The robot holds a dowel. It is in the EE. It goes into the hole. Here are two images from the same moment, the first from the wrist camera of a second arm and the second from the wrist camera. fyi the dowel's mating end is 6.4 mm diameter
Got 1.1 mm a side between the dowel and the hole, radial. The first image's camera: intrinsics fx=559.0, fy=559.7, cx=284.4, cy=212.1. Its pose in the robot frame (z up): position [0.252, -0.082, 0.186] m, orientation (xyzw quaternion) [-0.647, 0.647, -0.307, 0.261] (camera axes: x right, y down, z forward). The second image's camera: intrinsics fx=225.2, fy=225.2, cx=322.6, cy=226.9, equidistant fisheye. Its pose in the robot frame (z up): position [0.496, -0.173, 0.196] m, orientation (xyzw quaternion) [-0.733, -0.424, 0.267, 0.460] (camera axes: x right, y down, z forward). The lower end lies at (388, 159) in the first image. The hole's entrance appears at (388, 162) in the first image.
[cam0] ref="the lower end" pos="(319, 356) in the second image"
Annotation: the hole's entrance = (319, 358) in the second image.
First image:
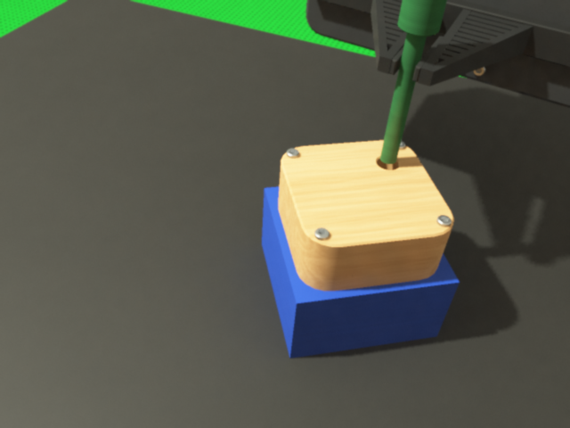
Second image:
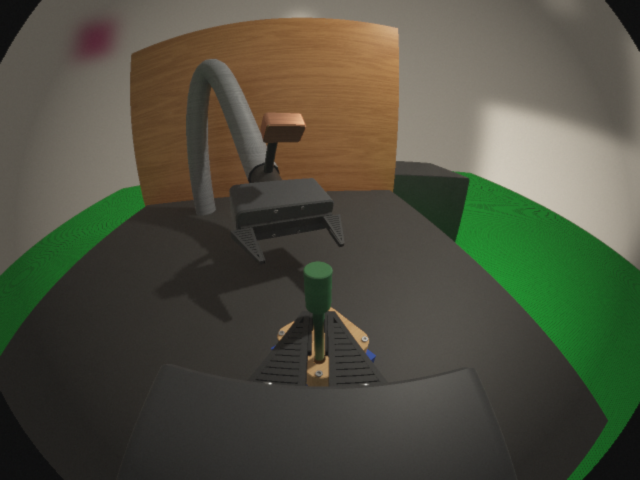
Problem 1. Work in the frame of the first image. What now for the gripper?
It's lined up and straight, so slide it straight in.
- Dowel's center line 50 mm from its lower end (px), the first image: (416, 34)
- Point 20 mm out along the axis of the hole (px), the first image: (398, 118)
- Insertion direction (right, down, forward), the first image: [-0.06, 0.73, 0.68]
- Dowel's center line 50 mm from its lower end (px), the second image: (318, 308)
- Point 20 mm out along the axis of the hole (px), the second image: (318, 343)
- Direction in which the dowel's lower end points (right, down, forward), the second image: [0.00, 0.90, 0.44]
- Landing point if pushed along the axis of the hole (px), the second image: (319, 358)
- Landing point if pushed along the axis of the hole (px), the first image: (387, 163)
